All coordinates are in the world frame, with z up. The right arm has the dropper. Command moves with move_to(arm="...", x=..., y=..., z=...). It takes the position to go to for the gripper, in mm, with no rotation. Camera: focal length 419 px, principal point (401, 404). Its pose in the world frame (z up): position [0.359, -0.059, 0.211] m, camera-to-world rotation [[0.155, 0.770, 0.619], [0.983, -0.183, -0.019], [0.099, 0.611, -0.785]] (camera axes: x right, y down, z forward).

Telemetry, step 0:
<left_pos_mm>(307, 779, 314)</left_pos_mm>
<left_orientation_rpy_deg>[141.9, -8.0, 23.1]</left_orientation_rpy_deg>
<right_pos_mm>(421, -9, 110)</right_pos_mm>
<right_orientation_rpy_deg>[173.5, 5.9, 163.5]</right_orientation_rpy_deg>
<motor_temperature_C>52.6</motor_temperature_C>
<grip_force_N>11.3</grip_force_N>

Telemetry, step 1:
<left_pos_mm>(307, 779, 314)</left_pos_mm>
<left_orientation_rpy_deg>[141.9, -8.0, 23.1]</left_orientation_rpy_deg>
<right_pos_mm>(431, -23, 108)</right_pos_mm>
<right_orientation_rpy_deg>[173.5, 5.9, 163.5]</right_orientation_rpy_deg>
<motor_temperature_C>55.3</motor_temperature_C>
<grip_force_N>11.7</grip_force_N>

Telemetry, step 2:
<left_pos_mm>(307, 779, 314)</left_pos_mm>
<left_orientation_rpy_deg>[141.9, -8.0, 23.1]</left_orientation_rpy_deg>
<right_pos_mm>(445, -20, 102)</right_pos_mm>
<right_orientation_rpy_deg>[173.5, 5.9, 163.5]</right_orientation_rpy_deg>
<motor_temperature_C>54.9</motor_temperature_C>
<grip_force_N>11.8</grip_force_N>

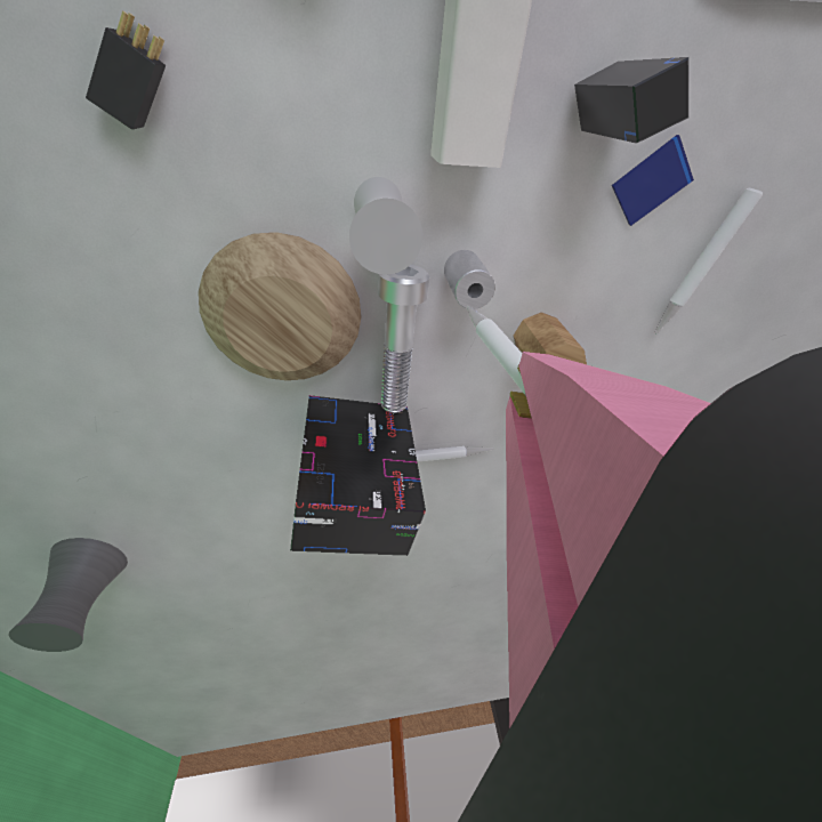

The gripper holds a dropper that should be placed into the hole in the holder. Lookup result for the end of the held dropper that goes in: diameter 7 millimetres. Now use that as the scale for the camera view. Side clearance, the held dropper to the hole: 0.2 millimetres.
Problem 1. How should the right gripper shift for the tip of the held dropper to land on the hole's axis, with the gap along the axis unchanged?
move_to(arm="right", x=445, y=-13, z=102)
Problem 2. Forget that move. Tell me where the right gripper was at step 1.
(431, -23, 108)
